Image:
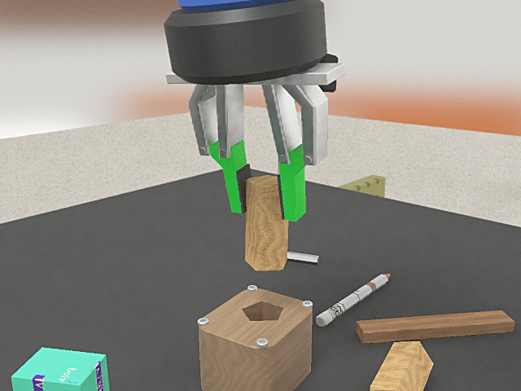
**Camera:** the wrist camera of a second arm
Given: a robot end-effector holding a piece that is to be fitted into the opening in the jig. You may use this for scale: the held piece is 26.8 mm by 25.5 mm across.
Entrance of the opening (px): (263, 311)
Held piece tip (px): (266, 264)
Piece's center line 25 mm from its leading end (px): (267, 226)
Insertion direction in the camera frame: [0.01, 0.96, 0.29]
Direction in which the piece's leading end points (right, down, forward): [-0.02, 0.96, 0.26]
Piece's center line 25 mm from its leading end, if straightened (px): (266, 227)
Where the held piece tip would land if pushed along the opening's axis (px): (267, 307)
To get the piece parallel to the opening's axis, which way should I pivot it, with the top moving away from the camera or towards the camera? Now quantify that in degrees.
1° towards
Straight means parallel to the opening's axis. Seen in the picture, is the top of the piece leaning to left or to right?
right
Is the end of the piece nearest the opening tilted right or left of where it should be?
left
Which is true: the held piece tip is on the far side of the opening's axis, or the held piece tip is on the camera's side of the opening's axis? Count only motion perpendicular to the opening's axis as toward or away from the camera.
Far side
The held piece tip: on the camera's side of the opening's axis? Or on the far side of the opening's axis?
Far side
